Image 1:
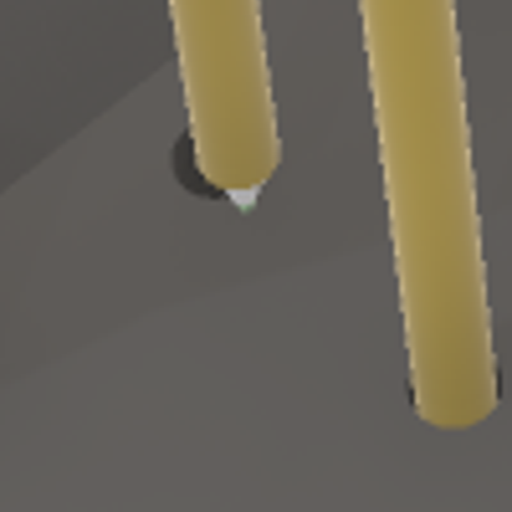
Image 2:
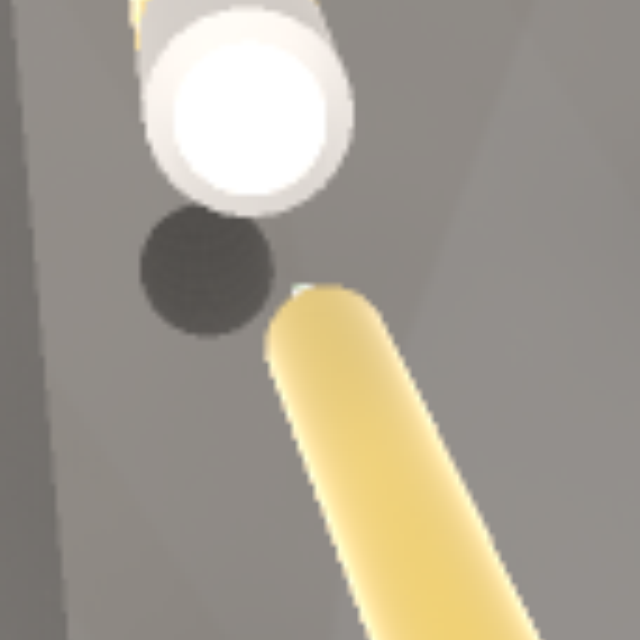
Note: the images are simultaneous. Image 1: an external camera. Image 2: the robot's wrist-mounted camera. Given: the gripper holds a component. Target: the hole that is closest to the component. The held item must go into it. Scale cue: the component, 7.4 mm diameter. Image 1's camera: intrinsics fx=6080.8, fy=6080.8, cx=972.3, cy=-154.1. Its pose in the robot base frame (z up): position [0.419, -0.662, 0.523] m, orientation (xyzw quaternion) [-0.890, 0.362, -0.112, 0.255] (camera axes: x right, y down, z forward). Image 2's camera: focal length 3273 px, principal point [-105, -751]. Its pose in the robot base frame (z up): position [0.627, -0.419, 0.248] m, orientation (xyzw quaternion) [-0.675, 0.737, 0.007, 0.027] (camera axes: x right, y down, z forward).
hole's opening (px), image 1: [217, 157]
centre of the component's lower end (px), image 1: [246, 208]
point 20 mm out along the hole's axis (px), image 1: [197, 47]
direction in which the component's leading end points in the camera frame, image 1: [-0.04, 0.49, 0.87]
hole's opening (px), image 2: [207, 269]
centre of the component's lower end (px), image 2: [302, 288]
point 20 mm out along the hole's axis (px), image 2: [223, 368]
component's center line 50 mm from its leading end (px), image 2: [439, 609]
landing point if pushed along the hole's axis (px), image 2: [302, 287]
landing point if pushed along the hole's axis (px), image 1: [246, 209]

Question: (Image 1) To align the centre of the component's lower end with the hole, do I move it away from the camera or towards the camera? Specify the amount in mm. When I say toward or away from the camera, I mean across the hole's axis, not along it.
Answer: away, 6 mm

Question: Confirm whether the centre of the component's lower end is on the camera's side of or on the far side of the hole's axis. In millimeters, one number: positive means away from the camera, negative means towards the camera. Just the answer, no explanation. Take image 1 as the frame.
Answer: -6

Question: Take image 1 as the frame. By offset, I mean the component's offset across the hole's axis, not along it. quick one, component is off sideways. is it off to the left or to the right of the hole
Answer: to the right

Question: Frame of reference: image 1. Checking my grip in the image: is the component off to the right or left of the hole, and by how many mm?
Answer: Right, 2 mm
